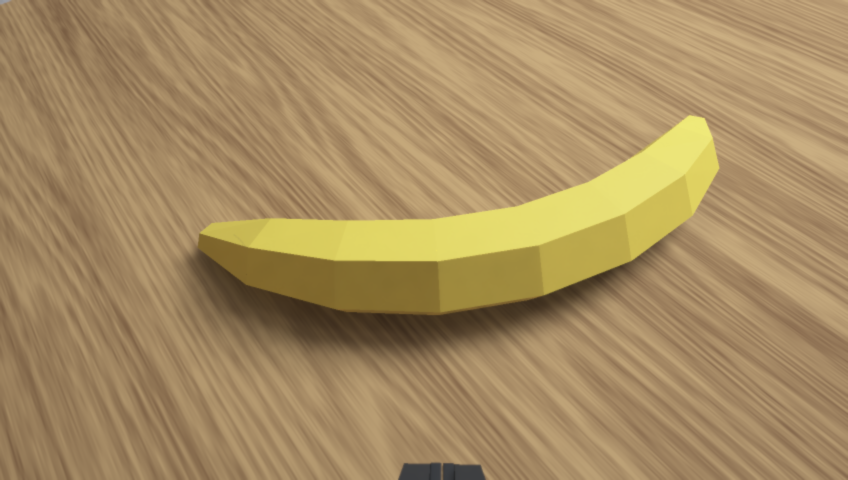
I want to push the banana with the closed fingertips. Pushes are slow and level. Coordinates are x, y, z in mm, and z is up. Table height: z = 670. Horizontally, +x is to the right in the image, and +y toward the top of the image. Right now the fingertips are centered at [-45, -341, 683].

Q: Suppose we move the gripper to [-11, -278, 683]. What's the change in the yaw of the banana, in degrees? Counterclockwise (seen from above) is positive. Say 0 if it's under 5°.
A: 10

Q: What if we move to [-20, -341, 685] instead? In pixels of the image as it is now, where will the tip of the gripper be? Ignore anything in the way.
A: [572, 472]

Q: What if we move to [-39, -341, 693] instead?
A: [477, 458]
